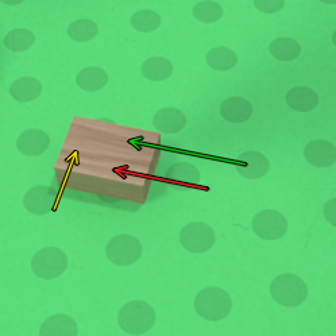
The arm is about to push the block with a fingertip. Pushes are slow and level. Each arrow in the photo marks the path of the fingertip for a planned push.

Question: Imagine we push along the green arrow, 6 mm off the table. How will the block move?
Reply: It slides, and turns counterclockwise by about 20° (seen from above).
